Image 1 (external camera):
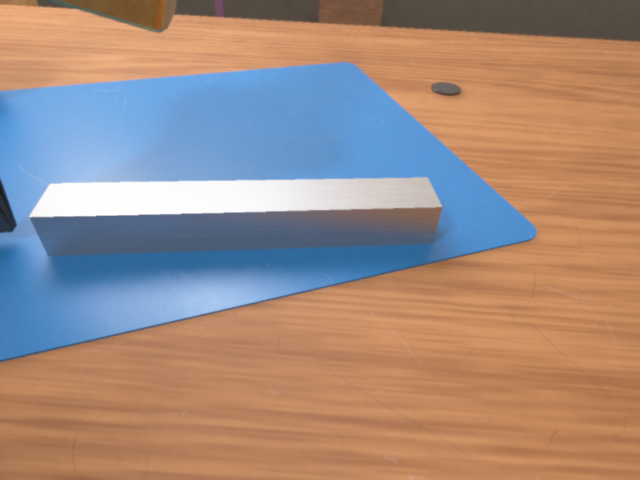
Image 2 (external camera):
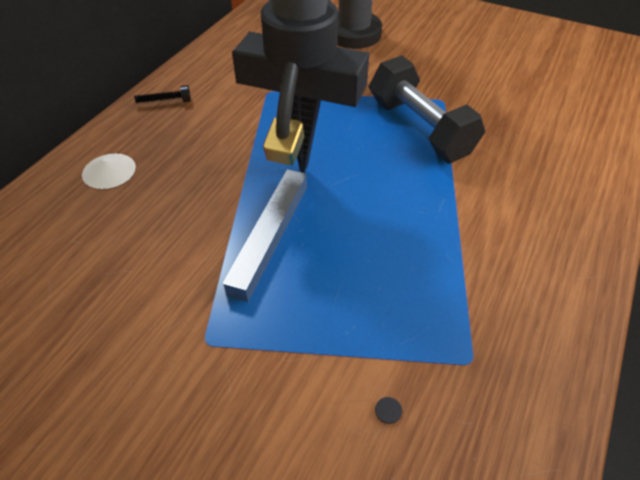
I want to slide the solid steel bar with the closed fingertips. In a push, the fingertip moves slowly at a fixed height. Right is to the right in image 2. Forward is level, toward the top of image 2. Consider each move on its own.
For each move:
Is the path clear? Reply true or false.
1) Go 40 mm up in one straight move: true
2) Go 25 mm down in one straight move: false
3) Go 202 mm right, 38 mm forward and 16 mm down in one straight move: false
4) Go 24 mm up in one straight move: true
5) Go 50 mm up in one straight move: true
